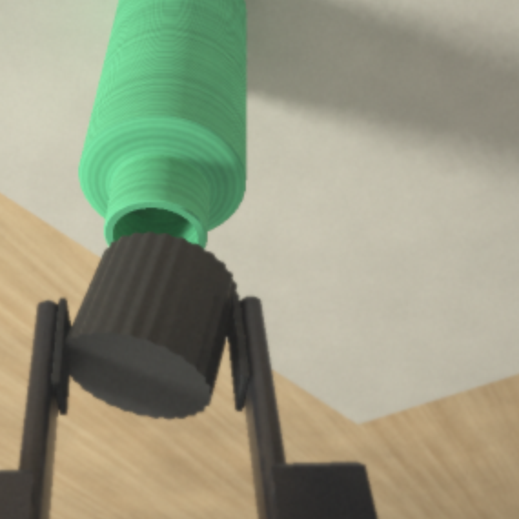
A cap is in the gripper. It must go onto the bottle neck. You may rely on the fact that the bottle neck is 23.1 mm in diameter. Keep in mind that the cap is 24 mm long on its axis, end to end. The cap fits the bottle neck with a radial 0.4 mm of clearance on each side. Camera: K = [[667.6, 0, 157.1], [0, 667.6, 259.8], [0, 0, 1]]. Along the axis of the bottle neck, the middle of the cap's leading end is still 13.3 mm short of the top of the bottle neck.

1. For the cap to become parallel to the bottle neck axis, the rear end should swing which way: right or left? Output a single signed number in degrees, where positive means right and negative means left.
11
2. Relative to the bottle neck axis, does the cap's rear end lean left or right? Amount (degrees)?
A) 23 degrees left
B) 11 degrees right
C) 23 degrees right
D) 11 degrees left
D
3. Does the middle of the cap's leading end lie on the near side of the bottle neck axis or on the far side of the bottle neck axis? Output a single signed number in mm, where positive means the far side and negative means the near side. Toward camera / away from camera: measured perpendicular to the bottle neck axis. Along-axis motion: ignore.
-2.2
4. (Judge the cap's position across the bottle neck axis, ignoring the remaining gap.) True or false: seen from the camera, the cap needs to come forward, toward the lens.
False
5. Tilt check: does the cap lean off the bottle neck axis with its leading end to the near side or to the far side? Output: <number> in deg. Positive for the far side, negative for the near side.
-1
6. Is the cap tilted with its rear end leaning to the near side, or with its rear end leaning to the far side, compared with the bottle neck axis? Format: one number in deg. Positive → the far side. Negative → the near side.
1
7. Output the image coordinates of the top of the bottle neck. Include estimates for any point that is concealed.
(155, 237)
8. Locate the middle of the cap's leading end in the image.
(168, 281)
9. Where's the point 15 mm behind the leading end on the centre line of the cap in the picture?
(147, 340)
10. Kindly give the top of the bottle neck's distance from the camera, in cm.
14.7 cm
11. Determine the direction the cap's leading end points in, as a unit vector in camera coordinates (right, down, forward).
[0.27, -0.74, 0.61]
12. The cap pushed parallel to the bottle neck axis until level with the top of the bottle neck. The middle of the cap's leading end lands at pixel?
(173, 233)
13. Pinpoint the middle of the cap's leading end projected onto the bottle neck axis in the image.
(149, 285)
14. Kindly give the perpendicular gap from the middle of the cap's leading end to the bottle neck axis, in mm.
4.4
